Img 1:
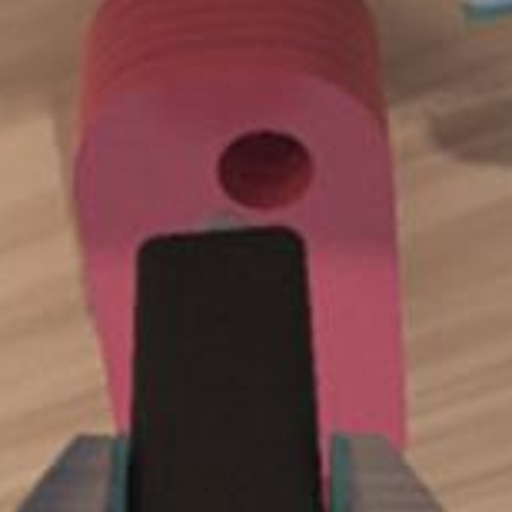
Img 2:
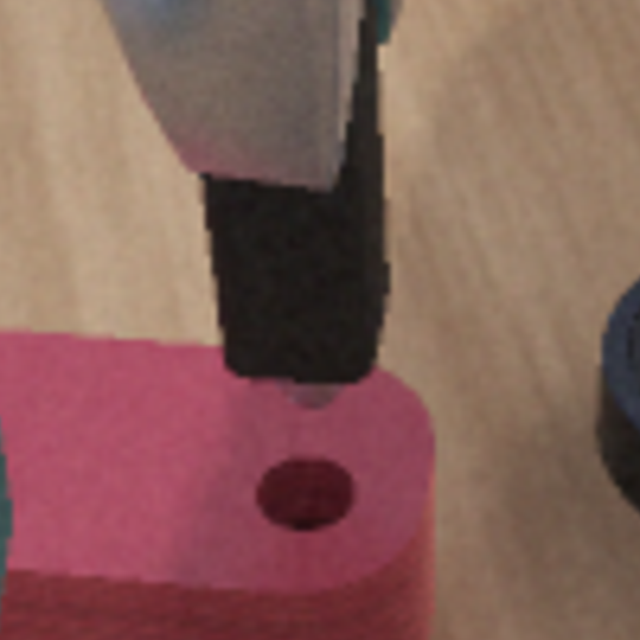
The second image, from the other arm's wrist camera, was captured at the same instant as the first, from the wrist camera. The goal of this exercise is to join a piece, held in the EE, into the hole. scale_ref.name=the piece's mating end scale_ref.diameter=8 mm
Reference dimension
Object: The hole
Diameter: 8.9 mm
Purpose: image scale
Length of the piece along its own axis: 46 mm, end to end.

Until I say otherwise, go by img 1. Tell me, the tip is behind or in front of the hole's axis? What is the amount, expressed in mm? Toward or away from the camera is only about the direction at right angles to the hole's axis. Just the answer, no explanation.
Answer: in front, 0.2 mm
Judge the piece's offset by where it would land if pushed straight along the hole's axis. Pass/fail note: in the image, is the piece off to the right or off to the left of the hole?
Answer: Off to the left
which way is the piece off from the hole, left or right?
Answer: left
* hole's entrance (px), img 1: x=265, y=171
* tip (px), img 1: x=224, y=228
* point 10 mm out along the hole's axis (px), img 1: x=267, y=237
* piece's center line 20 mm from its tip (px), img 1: x=226, y=380
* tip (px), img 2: x=314, y=391
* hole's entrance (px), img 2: x=306, y=493
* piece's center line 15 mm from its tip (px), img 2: x=302, y=262
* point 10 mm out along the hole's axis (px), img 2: x=300, y=413
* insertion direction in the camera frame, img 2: [0.04, 0.71, 0.70]
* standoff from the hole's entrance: 9.0 mm
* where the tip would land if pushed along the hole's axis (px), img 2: x=318, y=463
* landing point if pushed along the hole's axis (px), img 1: x=224, y=169
